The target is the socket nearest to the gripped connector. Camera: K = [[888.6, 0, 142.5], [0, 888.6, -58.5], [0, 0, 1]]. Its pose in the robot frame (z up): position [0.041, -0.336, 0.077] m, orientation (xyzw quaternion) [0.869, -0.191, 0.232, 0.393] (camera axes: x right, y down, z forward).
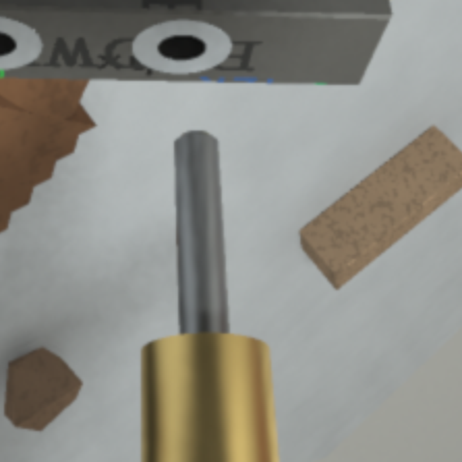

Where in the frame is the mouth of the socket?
[181, 47]

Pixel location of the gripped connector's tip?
[195, 137]

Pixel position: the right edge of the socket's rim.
[206, 46]

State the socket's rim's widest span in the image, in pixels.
49

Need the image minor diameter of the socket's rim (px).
26

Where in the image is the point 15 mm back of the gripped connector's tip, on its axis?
[203, 310]

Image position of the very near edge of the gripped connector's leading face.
[195, 130]

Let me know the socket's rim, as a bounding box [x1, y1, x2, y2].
[157, 34, 206, 60]

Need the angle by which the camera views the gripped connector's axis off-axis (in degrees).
64

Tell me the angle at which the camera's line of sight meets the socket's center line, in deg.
58

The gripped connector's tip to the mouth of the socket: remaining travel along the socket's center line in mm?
9.7 mm

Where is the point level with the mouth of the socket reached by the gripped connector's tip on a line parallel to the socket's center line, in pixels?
[191, 45]

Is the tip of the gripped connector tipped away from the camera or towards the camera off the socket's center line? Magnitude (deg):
0 degrees

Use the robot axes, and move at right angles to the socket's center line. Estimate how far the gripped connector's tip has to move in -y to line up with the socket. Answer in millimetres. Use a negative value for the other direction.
+0.3

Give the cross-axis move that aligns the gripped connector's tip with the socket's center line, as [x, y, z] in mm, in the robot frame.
[-0.8, -0.3, -0.6]

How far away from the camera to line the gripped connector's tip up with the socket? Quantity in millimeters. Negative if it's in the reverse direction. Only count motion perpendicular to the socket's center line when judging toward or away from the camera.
+0.4

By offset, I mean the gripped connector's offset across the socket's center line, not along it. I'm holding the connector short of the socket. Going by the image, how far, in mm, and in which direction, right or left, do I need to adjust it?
1.0 mm, left

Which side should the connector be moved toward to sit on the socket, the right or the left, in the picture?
left

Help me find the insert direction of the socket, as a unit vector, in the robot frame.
[0.56, 0.00, -0.83]

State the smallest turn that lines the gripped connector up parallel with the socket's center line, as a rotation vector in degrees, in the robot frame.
[0, 0, 0]

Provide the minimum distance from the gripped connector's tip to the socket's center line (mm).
1.0
